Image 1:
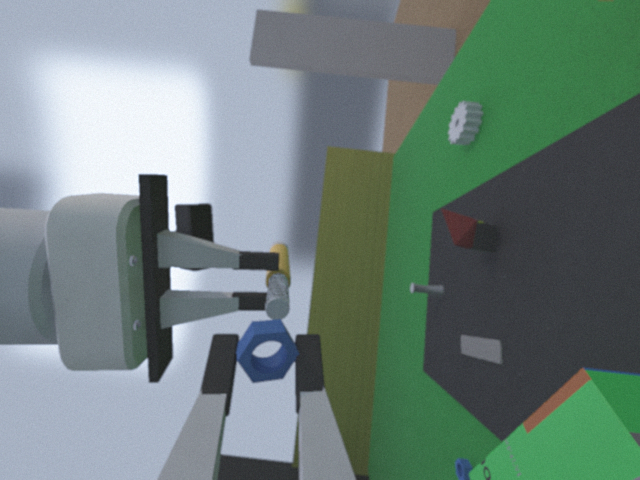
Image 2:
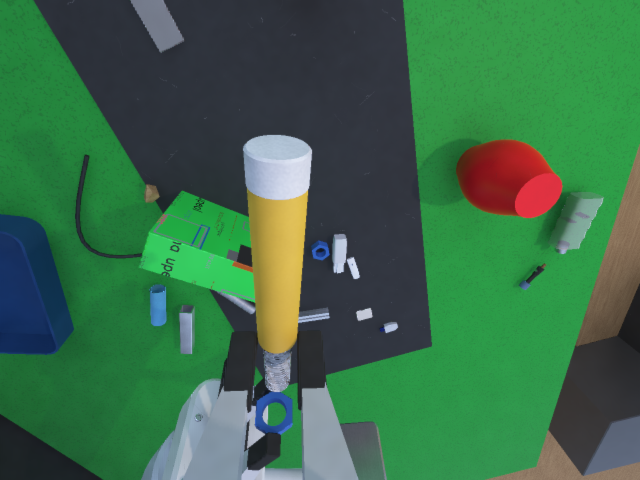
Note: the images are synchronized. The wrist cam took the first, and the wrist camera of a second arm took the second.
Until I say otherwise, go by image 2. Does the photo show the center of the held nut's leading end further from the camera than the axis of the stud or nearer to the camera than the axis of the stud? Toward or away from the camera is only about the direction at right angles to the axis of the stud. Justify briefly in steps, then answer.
Image 2: leading end at (274, 411), stud at (277, 380)
Image 1: leading end at (265, 342), stud at (277, 309)
Let g be the gap along the axis, d the offset away from image 2's camera, and s the offset to the right in image 2
s ≈ -1.7 mm
In image 2 it looks 14.9 mm out along the axis: 0.43 g - 0.9 d - 0.01 s = 14.9
In image 1 it looks -4.3 mm across the axis (right is positive): 1.0 d + 0.07 s = -4.3
Solving: g = 25.9 mm, d = -4.2 mm
Final answer: Nearer
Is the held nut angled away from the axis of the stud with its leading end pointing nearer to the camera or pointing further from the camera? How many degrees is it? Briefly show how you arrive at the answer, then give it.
Leading end at (274, 411)
10 mm back along its center line: (274, 415)
If it were straight, that would be at (274, 419)
The difference has a component of 3.5 px further from the camera
At about 2.0 px/mm, that's 3.5 / 2.0 = 1.8 mm
Its rear end leans asin(1.8 / 10) = 10° that way, so its leading end points nearer to the camera
Final answer: 10 degrees nearer
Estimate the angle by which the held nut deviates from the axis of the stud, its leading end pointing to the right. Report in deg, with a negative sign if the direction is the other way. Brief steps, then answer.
Leading end at (274, 411)
10 mm back along its center line: (274, 415)
If it were straight, that would be at (274, 419)
The difference has a component of 0.3 px to the right
At about 1.85 px/mm, that's 0.3 / 1.85 = 0.2 mm
Its rear end leans asin(0.2 / 10) = 1° that way, so its leading end points to the left
Final answer: -1
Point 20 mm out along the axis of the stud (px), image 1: (277, 331)
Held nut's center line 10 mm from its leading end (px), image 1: (269, 357)
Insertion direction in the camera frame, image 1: [-0.13, -0.21, 0.97]
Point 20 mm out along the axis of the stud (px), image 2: (277, 398)
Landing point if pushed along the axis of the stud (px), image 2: (273, 389)
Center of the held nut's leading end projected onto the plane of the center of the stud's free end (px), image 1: (268, 312)
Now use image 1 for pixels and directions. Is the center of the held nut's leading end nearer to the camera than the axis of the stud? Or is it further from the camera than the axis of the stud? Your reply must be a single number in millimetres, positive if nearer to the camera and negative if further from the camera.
-1.6
